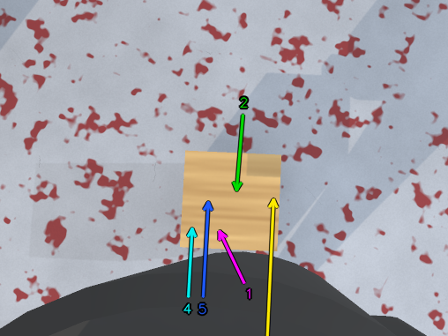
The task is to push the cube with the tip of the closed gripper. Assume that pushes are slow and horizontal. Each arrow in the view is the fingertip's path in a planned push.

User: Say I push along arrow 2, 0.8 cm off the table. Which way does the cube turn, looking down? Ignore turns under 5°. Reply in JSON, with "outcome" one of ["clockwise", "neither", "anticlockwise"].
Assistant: {"outcome": "neither"}
